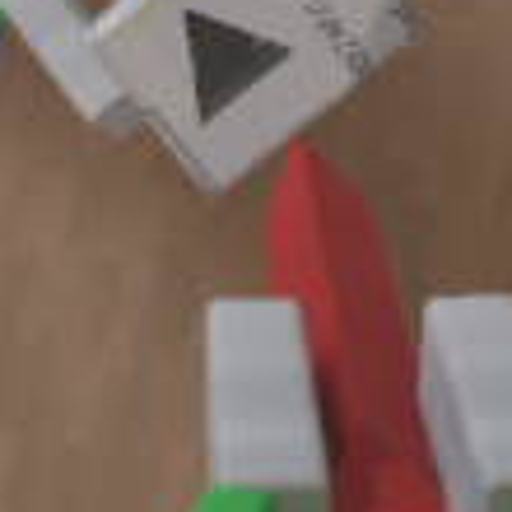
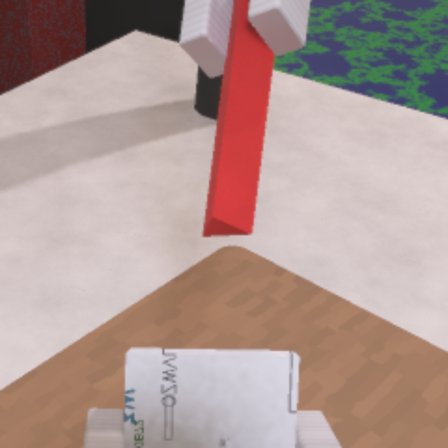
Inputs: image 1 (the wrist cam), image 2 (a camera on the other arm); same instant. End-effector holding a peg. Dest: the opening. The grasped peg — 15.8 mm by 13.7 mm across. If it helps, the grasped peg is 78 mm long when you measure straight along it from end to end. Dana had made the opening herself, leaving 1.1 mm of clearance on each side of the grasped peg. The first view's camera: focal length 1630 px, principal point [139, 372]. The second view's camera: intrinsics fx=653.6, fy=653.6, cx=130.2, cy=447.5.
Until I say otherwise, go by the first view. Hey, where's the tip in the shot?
[310, 189]
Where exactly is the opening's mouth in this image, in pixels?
[226, 61]
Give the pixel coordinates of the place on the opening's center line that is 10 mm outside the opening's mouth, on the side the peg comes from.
[228, 69]
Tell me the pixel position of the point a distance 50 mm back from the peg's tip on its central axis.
[346, 359]
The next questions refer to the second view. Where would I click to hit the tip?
[222, 229]
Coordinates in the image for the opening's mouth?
[226, 352]
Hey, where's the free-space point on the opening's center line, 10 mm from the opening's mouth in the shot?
[227, 315]
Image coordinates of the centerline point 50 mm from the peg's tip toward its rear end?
[242, 67]
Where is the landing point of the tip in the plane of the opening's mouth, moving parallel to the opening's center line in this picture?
[218, 353]
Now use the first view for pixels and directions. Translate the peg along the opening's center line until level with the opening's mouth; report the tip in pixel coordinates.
[293, 146]
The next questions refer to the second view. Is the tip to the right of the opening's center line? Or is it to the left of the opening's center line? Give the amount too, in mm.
Left, 2.3 mm
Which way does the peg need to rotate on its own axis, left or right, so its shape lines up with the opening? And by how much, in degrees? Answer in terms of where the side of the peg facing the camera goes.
Right, 26°
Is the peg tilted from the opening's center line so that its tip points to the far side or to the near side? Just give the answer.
Near side
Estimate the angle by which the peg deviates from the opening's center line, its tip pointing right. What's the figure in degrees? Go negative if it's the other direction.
-5
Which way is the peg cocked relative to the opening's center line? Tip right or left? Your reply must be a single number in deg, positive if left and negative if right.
5
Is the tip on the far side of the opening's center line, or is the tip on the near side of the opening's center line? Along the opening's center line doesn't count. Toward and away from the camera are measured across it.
Far side
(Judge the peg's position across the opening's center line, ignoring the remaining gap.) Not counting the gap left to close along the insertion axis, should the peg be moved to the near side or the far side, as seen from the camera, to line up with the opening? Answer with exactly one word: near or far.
near
